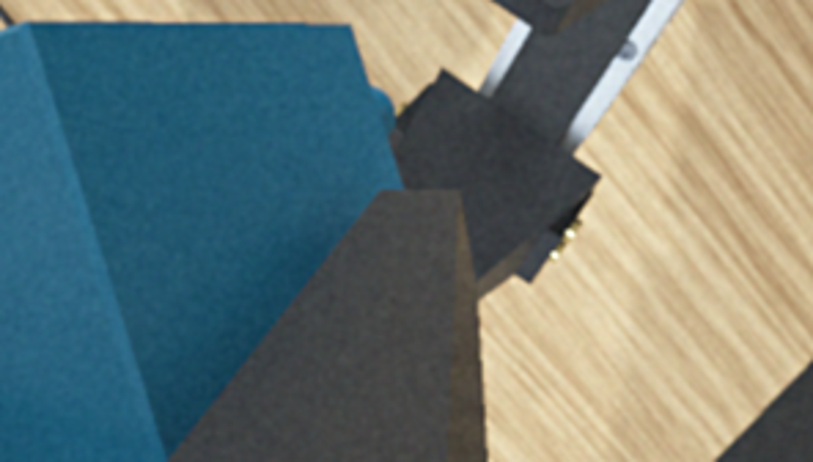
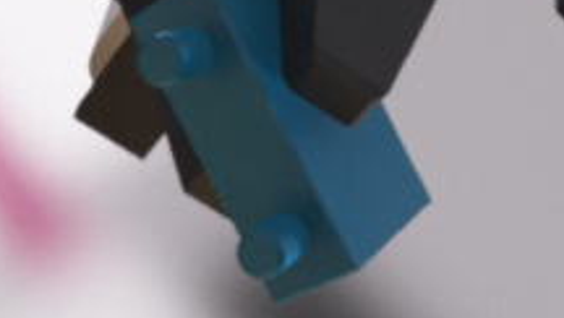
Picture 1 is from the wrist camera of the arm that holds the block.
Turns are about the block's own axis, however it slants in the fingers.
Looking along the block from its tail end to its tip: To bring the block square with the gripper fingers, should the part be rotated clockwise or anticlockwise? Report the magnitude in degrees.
Clockwise, 17°
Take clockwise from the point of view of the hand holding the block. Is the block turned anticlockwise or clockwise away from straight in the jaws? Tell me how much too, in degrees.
Anticlockwise, 17°
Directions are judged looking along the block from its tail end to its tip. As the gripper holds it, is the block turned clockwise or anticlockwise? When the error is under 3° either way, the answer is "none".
Anticlockwise
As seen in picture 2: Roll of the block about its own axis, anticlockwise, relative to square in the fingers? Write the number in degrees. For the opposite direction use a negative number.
-17
